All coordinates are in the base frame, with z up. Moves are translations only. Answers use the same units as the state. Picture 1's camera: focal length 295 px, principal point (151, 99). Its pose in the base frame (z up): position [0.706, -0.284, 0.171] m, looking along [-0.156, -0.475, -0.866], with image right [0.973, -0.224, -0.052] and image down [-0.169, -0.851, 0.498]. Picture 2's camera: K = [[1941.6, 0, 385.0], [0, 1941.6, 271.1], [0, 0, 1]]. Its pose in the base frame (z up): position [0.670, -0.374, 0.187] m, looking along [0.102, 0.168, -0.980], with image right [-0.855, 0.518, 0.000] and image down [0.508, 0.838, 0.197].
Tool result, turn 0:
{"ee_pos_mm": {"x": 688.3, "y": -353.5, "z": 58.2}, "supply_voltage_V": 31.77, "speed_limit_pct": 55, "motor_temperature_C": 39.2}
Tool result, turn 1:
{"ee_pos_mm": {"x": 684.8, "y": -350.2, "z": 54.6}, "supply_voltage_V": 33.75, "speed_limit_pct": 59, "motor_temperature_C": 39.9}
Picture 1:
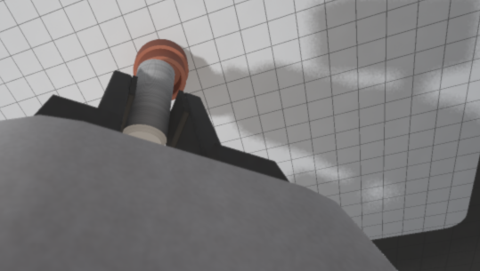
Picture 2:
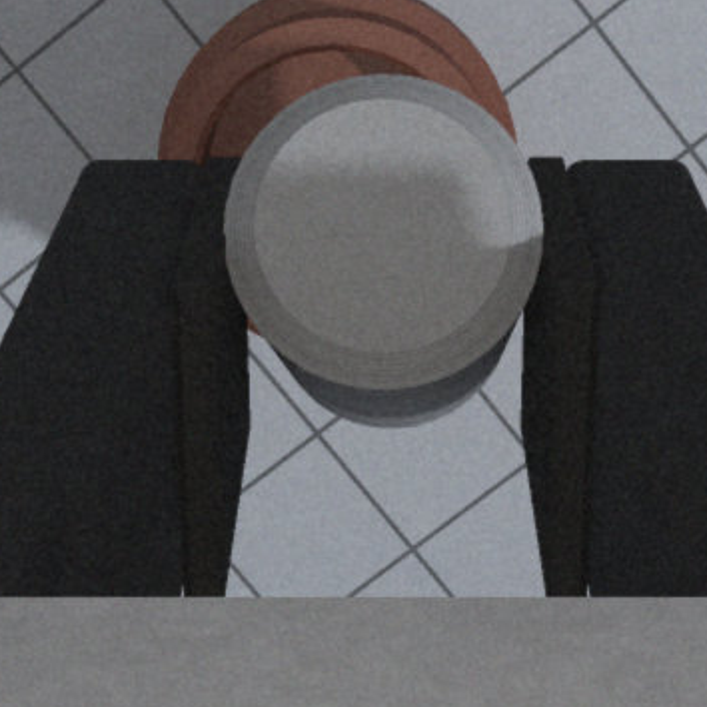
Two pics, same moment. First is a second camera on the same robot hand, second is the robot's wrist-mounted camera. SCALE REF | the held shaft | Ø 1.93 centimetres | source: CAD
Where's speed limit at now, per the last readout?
59%

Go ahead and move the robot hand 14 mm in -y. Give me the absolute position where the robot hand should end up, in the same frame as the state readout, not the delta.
{"x": 684.8, "y": -364.2, "z": 54.6}

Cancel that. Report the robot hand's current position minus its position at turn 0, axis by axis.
{"x": -3.5, "y": 3.3, "z": -3.6}
